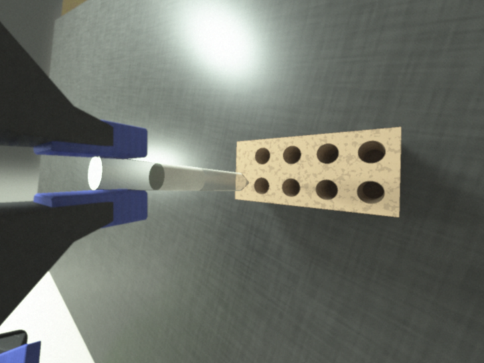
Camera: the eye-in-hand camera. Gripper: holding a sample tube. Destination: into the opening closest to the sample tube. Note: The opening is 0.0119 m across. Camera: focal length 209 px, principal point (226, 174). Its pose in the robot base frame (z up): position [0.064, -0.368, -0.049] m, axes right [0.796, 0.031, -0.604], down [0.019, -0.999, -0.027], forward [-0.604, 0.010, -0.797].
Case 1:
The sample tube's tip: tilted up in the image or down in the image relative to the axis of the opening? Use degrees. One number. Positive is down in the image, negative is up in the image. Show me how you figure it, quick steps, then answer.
Tip at (247, 182)
50 mm back along its center line: (187, 178)
If it were straight, that would be at (189, 183)
The difference has a component of 4.8 px up in the image
At about 2.2 px/mm, that's 4.8 / 2.2 = 2.2 mm
Its rear end leans asin(2.2 / 50) = 3° that way, so its tip points down in the image
Final answer: 3

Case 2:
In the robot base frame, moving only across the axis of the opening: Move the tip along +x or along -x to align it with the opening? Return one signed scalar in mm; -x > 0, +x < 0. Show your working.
Move down in the image ≈ 2.4 mm, along [0.07, -1.00, 0.00]
Move farther from the camera ≈ -2.5 mm, along [-1.00, -0.07, 0.00]
x: 2.4 × 0.07 + -2.5 × -1.0 = 2.7 mm
Final answer: -2.7

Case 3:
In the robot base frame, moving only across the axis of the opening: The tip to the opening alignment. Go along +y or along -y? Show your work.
Move down in the image ≈ 2.4 mm, along [0.07, -1.00, 0.00]
Move farther from the camera ≈ -2.5 mm, along [-1.00, -0.07, 0.00]
y: 2.4 × -1.0 + -2.5 × -0.07 = -2.2 mm
Final answer: -y

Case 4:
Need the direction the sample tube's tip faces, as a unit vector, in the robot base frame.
[0.03, -0.04, -1.00]

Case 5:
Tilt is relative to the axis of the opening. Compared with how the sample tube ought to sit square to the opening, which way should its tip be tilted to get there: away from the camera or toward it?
Away from the camera

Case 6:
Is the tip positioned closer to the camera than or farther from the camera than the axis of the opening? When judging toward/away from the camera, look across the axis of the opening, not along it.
Farther

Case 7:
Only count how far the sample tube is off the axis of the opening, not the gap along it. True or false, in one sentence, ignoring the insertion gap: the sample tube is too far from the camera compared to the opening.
True, it is too far from the camera.

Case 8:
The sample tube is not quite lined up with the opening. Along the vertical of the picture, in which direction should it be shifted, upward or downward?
Downward
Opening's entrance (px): (261, 185)
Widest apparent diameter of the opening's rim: 17 px
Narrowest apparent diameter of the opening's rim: 15 px
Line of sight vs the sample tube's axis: 33 deg
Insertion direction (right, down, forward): [0.60, 0.03, 0.80]
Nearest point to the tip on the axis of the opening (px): (250, 186)
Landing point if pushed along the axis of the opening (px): (258, 182)
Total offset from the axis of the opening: 3.5 mm
